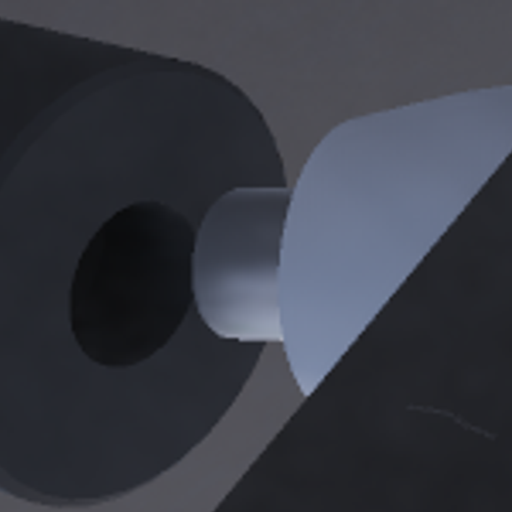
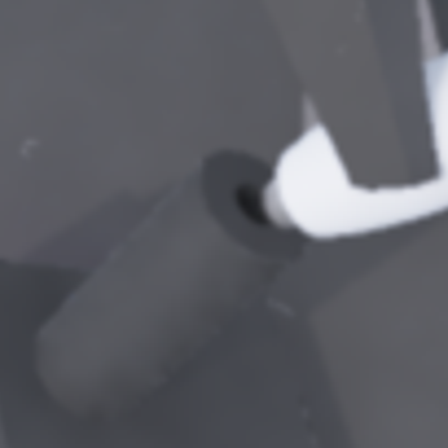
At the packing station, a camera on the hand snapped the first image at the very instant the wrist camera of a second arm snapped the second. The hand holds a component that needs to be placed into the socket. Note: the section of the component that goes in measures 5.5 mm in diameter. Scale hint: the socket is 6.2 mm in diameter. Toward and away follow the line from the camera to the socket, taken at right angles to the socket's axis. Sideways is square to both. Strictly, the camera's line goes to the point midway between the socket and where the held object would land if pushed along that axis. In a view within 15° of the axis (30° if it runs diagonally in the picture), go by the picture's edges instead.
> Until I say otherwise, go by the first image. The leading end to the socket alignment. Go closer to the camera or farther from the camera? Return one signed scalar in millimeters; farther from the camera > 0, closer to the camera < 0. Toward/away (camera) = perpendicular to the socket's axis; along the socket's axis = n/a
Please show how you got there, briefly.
The first image: leading end at [231, 262], socket at [136, 283]
The second image: leading end at [279, 205], socket at [255, 204]
Let g be the gap along the axis, d the offset away from the first image's camera, and s the offset downward in the first image
s ≈ -1.7 mm
In the first image it looks 3.0 mm out along the axis: 0.72 g + 0.7 d + 0.01 s = 3.0
In the second image it looks 2.0 mm out along the axis: 0.79 g - 0.54 d - 0.29 s = 2.0
Solving: g = 2.8 mm, d = 1.4 mm
Answer: -1.4
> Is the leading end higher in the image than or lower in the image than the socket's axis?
Higher
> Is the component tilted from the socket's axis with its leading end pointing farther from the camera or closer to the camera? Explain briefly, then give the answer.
If it were straight, the component would be seen about 48° from end-on
It's seen about 59° from end-on
Its back end leans 59 - 48 = 11° farther from the camera, so its leading end points closer to the camera
Answer: Closer
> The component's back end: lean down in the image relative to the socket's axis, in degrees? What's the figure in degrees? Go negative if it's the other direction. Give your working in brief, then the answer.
Leading end at [231, 262]
10 mm back along its center line: [477, 270]
If it were straight, that would be at [439, 321]
The difference has a component of 60.6 px up in the image
At about 28.95 px/mm, that's 60.6 / 28.95 = 2.1 mm
Its back end leans asin(2.1 / 10) = 12° that way, so its leading end points down in the image
Answer: -12
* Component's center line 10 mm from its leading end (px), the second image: [341, 178]
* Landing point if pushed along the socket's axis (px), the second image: [266, 218]
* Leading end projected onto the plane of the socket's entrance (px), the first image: [176, 246]
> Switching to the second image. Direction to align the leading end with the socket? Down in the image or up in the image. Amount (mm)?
Up, 2.1 mm
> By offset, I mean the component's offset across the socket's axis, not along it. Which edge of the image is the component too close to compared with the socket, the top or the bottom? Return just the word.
bottom
